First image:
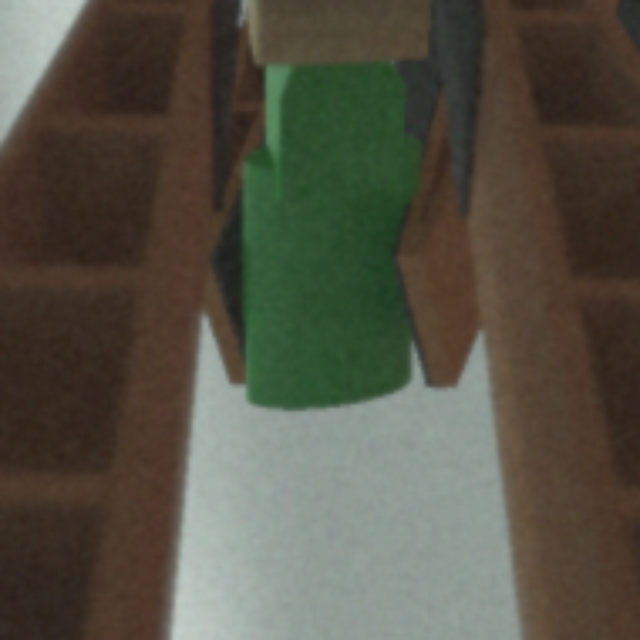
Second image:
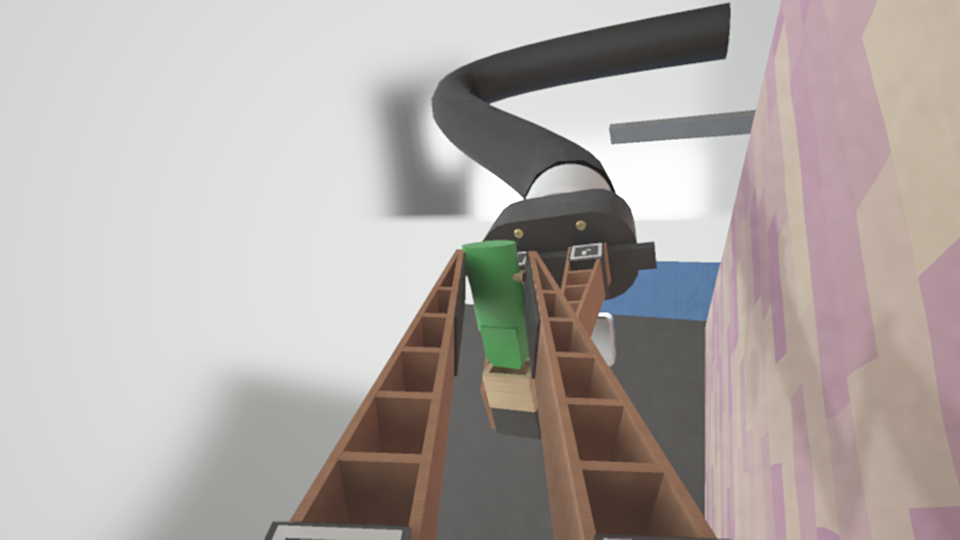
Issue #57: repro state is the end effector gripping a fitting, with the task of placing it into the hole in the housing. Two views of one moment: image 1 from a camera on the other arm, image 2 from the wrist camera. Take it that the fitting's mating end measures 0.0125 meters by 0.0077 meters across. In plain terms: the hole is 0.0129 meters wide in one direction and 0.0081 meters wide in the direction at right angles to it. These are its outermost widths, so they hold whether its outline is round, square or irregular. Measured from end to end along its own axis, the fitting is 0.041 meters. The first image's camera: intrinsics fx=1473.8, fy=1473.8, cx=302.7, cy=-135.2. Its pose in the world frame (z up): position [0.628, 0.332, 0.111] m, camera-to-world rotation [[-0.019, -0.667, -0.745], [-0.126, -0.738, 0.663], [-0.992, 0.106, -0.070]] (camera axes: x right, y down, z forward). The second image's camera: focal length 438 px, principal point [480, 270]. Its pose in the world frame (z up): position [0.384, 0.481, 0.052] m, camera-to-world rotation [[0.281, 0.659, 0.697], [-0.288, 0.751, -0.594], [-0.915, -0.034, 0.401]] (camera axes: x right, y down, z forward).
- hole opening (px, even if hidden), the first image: [334, 32]
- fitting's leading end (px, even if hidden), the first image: [334, 47]
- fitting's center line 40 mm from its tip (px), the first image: [329, 380]
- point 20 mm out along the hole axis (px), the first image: [331, 203]
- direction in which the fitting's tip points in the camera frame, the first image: [0.01, -0.94, -0.34]
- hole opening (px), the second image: [510, 366]
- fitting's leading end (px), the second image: [510, 362]
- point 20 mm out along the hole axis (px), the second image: [499, 313]
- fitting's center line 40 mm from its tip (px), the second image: [487, 247]
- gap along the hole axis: 2 mm
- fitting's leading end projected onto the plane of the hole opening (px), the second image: [511, 366]
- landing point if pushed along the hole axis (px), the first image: [334, 33]
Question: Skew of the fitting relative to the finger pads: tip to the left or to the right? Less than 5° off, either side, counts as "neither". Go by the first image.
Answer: right
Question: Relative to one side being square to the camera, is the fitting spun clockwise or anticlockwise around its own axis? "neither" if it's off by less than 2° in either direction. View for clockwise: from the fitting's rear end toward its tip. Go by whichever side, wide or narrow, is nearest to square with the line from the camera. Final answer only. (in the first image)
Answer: clockwise
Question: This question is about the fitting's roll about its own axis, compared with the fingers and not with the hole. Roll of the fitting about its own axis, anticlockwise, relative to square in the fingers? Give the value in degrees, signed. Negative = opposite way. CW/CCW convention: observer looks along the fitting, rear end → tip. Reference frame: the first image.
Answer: -28
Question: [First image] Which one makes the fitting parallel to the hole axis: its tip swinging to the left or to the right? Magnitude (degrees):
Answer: 0°
